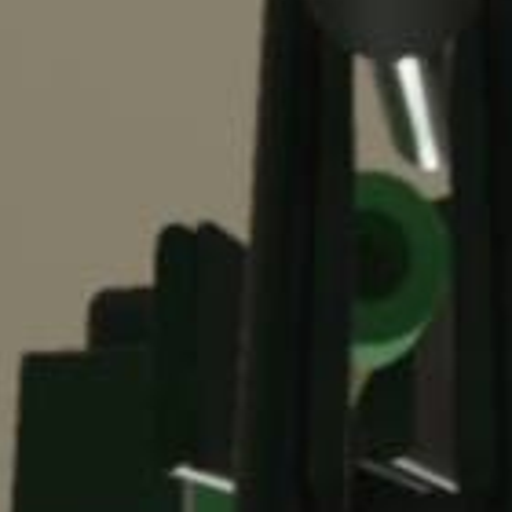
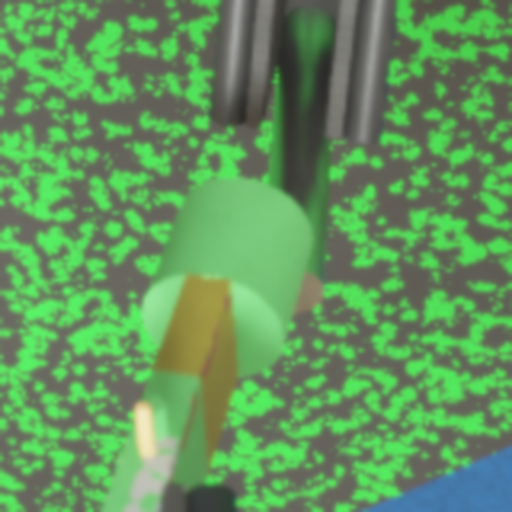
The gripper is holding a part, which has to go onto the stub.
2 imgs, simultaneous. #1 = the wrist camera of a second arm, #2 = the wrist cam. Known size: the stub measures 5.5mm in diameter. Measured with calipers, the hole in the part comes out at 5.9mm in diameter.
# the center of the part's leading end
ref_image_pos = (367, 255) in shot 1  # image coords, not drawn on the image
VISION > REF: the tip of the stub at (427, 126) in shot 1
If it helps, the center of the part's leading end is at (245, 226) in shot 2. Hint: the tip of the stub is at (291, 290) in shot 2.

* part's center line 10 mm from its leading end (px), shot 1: (356, 282)
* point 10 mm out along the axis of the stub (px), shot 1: (435, 158)
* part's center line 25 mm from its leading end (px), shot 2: (165, 470)
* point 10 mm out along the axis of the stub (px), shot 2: (284, 384)
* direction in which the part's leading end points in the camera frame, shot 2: [0.29, -0.60, 0.74]
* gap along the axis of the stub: 1.0 mm
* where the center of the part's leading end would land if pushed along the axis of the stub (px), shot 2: (246, 217)
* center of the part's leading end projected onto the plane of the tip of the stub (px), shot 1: (366, 252)

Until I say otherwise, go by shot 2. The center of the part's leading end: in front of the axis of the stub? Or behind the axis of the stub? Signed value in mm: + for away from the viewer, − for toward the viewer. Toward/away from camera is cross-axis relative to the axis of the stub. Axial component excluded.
-8.0

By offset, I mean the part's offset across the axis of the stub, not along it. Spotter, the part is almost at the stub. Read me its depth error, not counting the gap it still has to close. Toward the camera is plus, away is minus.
+8.0 mm

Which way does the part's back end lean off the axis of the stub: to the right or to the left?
left

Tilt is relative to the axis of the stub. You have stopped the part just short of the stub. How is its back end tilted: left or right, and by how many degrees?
Left, 9°
